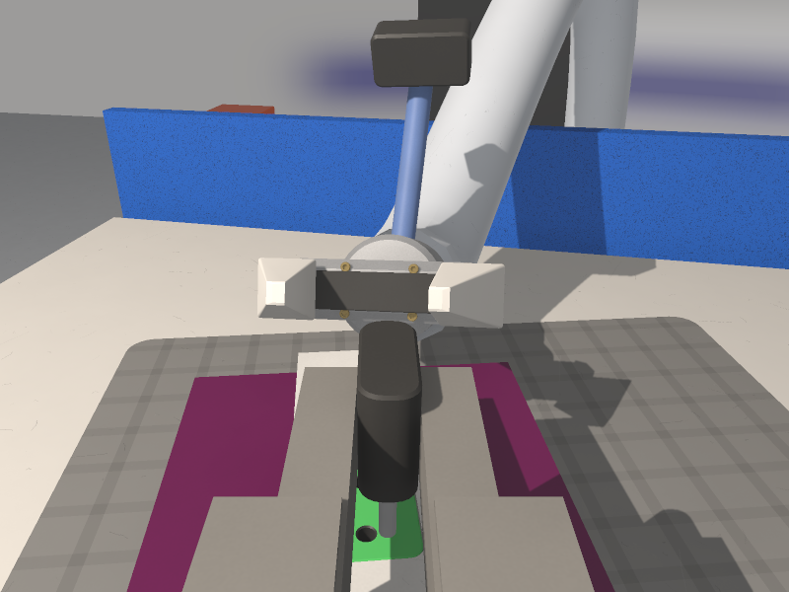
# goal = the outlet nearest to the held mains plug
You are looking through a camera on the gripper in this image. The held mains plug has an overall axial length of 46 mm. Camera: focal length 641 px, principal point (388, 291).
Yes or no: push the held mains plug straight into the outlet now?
No. Twist the held mains plug 4 degrees anticlockwise, as seen from its upper end. Shift the held mains plug 6.0 mm to the left and 4.6 mm further from the camera. Then push it straight in.
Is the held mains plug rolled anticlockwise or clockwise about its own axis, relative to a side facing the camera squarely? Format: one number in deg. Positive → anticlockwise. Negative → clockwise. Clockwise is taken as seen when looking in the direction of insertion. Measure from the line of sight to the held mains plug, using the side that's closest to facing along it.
+1
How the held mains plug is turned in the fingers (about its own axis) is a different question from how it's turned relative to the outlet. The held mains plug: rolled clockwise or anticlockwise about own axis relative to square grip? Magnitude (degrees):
Anticlockwise, 1 degree
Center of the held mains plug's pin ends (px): (386, 504)
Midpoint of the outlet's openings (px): (364, 506)
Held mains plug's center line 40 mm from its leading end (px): (388, 377)
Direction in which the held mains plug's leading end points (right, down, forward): [-0.01, 0.90, 0.45]
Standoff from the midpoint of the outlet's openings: 5.2 mm
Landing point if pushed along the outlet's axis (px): (386, 518)
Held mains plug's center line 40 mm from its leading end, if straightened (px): (386, 377)
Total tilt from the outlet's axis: 1 degree
